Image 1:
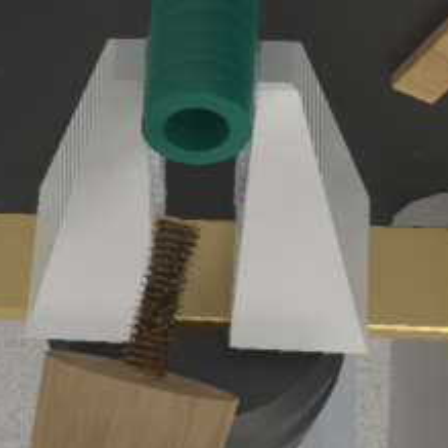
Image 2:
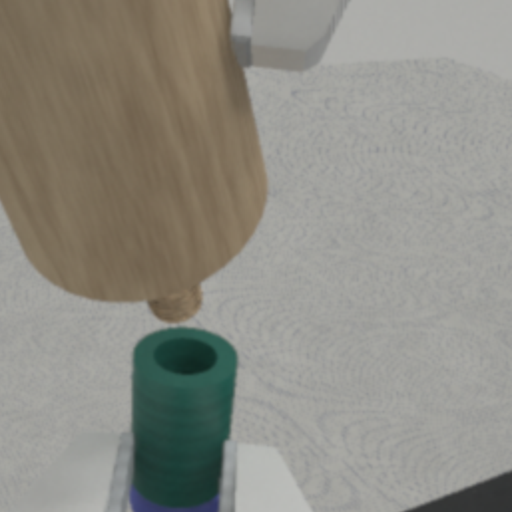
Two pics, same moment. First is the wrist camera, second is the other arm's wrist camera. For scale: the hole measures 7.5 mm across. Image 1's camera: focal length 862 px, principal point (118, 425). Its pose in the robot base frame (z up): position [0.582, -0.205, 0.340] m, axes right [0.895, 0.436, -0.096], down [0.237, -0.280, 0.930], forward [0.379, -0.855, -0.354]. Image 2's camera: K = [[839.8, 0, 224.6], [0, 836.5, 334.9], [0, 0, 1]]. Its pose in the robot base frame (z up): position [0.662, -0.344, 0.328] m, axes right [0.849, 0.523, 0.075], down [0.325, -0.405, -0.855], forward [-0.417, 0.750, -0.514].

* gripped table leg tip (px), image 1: (179, 220)
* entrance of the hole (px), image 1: (196, 130)
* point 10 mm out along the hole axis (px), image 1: (190, 209)
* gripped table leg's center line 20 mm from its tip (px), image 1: (137, 395)
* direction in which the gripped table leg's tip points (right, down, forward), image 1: [0.23, -0.96, -0.16]
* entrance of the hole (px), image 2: (185, 355)
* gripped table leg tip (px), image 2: (176, 301)
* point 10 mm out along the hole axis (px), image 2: (190, 281)
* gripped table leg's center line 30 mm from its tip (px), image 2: (104, 89)
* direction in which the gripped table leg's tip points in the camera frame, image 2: [0.13, 0.50, 0.85]
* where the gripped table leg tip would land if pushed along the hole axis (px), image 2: (172, 372)
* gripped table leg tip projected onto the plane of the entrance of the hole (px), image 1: (185, 149)
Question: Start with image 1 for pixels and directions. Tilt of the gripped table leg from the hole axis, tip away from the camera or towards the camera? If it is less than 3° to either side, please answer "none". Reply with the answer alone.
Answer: towards
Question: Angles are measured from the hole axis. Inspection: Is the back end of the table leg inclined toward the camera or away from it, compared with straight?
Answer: The back end is inclined 26.9° away from the camera.
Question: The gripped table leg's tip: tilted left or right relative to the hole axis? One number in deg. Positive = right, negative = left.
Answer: 9.7
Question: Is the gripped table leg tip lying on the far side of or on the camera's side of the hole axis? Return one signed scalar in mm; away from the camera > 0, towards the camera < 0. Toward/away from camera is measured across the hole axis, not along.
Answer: 3
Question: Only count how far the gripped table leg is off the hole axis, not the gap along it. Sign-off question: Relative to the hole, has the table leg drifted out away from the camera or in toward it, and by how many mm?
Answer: Out away from the camera, 3 mm
